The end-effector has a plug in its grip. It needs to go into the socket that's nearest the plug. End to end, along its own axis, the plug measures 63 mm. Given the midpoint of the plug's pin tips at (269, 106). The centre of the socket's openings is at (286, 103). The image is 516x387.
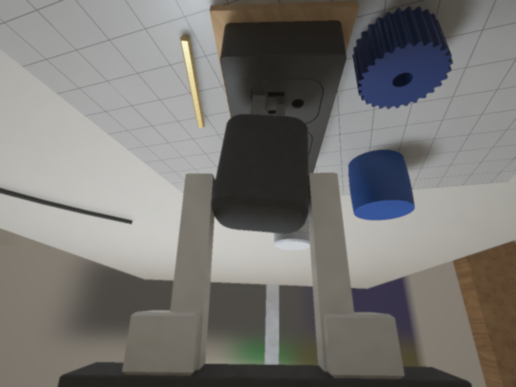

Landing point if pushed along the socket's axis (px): (269, 104)
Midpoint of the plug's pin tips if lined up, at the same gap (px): (286, 105)
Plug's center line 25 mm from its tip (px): (265, 144)
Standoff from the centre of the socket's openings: 1.1 mm

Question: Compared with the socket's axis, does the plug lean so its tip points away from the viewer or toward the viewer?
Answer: Away

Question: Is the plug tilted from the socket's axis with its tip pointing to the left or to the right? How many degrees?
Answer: 3° right

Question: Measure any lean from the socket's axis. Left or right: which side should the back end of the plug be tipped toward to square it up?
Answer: Right
